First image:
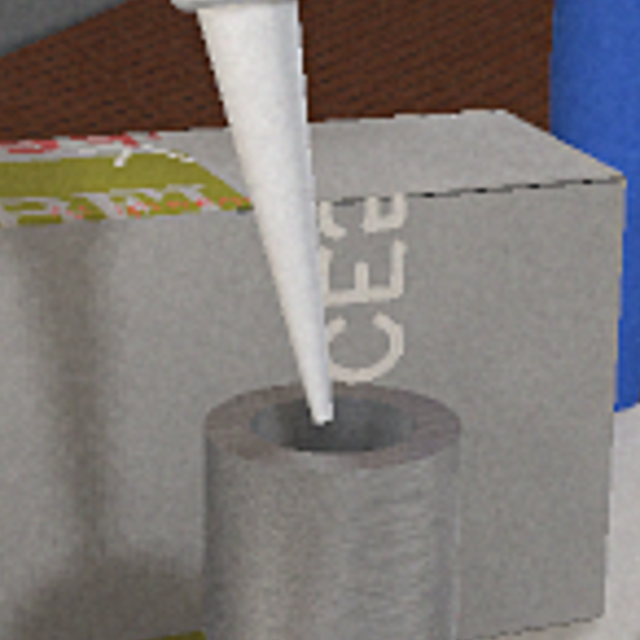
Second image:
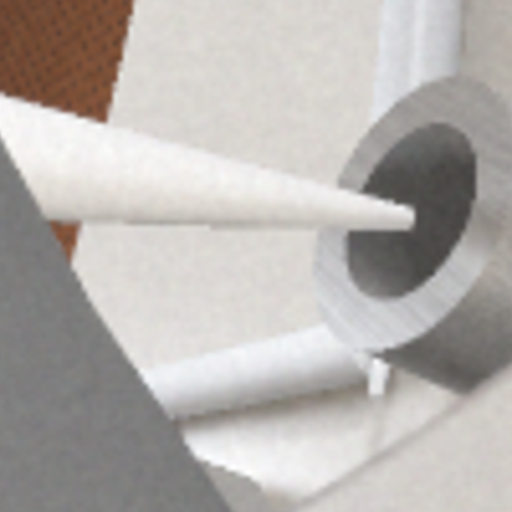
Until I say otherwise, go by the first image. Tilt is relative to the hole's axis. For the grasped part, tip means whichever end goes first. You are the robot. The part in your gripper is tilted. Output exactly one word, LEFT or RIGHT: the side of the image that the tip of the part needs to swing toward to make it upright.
LEFT

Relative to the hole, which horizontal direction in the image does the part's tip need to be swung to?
Left

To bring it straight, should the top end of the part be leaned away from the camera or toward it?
Lean it 11 degrees toward the camera.

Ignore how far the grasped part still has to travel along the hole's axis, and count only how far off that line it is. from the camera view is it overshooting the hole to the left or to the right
to the left
